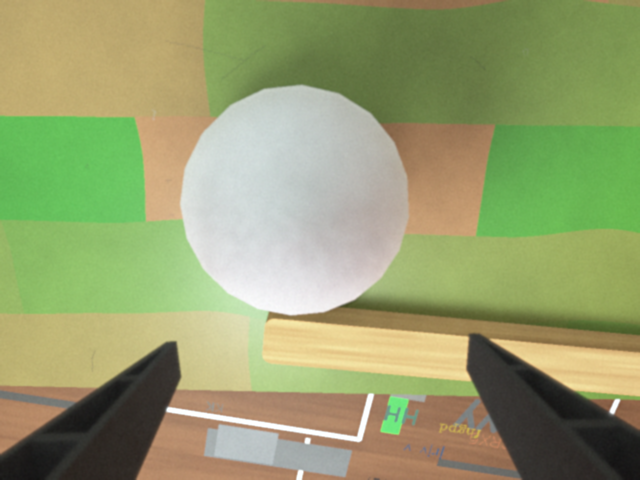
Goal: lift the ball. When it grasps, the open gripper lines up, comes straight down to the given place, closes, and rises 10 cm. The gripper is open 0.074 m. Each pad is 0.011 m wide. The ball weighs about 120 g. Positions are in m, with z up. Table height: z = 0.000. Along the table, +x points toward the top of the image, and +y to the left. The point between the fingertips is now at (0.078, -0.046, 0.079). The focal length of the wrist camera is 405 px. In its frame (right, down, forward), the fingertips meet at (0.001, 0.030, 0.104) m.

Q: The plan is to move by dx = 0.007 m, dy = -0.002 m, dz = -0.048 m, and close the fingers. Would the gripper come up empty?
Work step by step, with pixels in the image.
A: Open fingertips: (226, 270) and (428, 265)
Their height above the table: 0.031 m
Way in: a finger hits the ball at (211, 276).
Answer: Yes

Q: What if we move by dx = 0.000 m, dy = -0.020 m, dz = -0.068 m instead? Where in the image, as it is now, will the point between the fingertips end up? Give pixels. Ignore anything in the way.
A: (369, 267)
